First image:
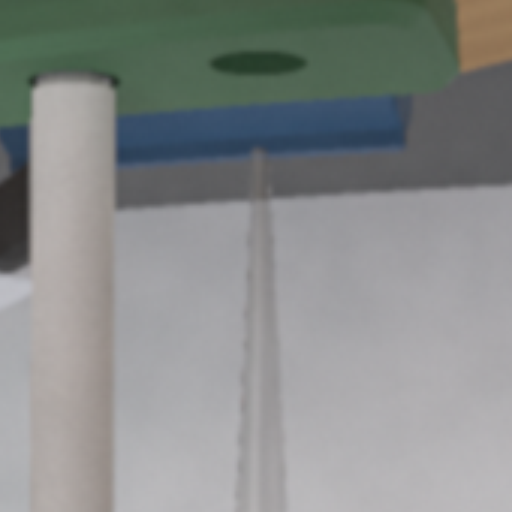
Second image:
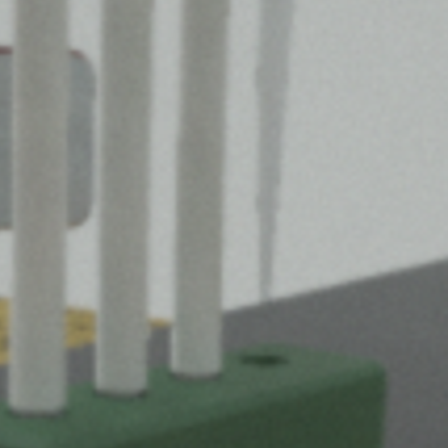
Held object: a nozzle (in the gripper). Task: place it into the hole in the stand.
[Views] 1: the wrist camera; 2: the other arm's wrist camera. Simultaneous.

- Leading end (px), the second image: (264,314)
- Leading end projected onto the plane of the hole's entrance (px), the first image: (258,63)
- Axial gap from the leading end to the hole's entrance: 8.0 mm
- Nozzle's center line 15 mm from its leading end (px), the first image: (261,320)
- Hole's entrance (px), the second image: (262,360)
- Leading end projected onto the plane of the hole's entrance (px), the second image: (262,360)
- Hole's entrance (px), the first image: (258,63)
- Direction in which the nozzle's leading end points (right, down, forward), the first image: [0.00, -1.00, 0.00]
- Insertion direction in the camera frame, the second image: [-0.03, 0.98, 0.17]
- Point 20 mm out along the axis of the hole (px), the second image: (266,244)
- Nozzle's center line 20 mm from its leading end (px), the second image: (268,197)
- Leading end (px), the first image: (259,150)
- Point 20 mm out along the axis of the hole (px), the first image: (261,286)
